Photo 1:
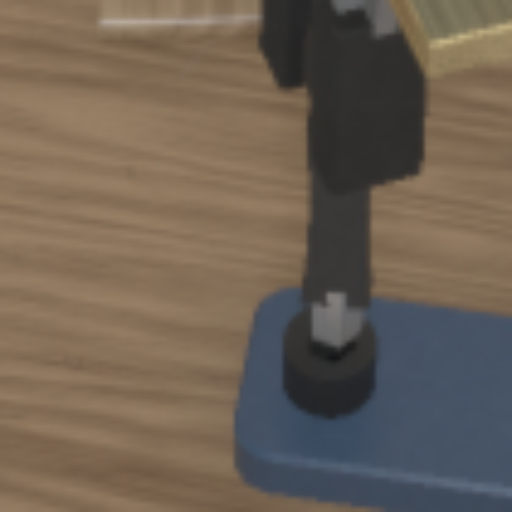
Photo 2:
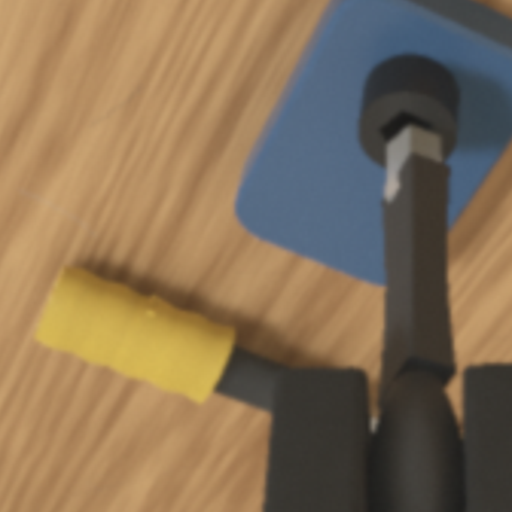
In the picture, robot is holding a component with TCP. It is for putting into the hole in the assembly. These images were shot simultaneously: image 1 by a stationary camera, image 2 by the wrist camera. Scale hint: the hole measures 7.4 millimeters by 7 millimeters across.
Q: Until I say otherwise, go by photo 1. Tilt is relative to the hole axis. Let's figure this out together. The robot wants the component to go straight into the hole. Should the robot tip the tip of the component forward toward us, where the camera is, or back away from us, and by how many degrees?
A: Back away from us, 4 degrees.

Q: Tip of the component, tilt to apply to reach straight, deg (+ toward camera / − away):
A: -4°

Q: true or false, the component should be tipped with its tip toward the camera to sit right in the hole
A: false

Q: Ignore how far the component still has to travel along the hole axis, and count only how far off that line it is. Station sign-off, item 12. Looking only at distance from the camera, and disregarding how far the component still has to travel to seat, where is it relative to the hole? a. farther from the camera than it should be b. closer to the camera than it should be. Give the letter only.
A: a

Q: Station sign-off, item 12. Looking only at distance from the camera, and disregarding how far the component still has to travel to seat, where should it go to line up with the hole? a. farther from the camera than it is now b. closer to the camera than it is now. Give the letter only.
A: b
